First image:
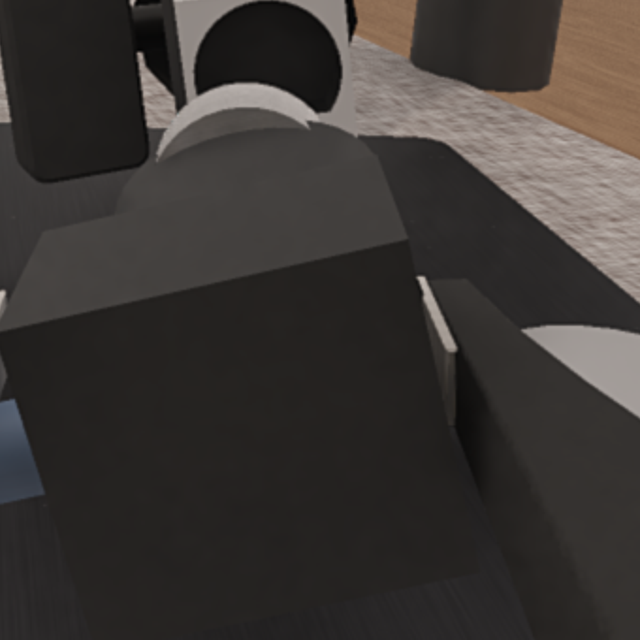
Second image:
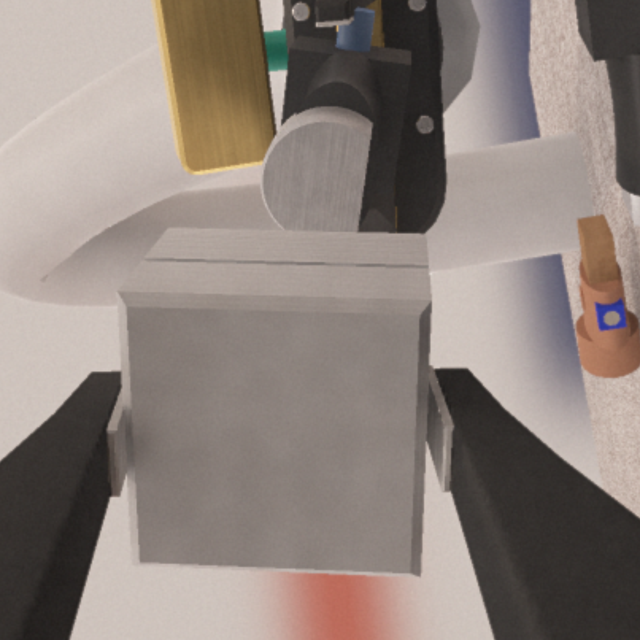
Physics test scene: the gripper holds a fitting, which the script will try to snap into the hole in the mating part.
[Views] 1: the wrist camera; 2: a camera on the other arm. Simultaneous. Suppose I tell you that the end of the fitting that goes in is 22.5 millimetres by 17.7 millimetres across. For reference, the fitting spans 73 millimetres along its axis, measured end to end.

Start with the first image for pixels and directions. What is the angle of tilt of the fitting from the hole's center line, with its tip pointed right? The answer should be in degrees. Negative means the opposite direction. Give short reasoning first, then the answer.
Tip at (246, 170)
50 mm back along its center line: (245, 325)
If it were straight, that would be at (267, 323)
The difference has a component of 22.0 px left
At about 11.5 px/mm, that's 22.0 / 11.5 = 1.9 mm
Its tail end leans asin(1.9 / 50) = 2° that way, so its tip points right
Answer: 2
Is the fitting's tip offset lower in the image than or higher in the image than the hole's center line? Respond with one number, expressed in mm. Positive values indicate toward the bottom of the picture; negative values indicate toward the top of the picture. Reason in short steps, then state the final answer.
Tip at (246, 170), hole at (268, 74)
Gap along the axis ≈ 62.1 mm
Pushed straight in, it lands at (233, 73)
Its miss has a component of 1.0 px toward the top of the picture
Scale that way ≈ 5.74 px/mm
Offset = 1.0 / 5.74 = 0.2 mm
Answer: -0.2
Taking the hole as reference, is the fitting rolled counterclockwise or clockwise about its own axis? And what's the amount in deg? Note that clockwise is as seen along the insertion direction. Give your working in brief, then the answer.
Across its tip, its midline runs from (163, 189) to (329, 150)
Matched to the hole, that would run from (162, 179) to (331, 160)
So it's rolled about 7° counterclockwise
Answer: Counterclockwise, 7°
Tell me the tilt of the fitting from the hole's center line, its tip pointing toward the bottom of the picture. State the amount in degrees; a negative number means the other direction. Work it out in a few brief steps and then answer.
Tip at (246, 170)
50 mm back along its center line: (245, 325)
If it were straight, that would be at (267, 323)
The difference has a component of 2.0 px toward the bottom of the picture
At about 10.7 px/mm, that's 2.0 / 10.7 = 0.2 mm
Its tail end leans asin(0.2 / 50) = 0° that way
Answer: 0
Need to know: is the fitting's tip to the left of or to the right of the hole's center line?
Left
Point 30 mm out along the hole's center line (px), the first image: (278, 113)
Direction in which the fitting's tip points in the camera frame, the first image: [-0.01, -0.28, 0.96]
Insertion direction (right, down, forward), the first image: [-0.05, -0.28, 0.96]
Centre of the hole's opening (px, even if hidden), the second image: (296, 351)
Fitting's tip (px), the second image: (325, 184)
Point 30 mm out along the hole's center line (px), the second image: (316, 274)
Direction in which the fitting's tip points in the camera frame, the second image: [-0.06, 0.34, -0.94]
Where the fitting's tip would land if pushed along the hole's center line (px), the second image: (289, 302)
